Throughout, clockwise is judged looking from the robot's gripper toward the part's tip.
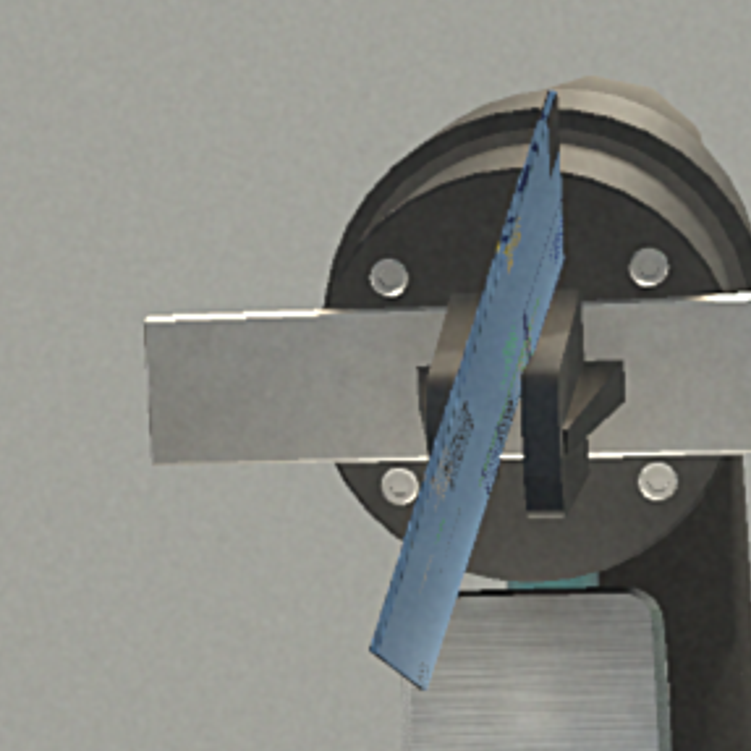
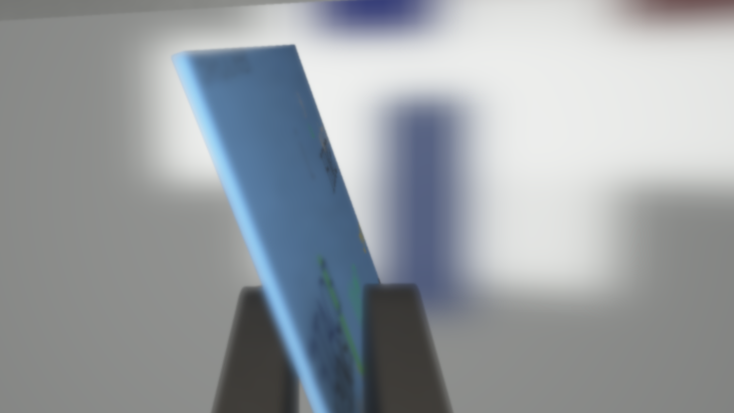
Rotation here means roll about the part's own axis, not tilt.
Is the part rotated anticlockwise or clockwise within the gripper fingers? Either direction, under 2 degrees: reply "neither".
Anticlockwise
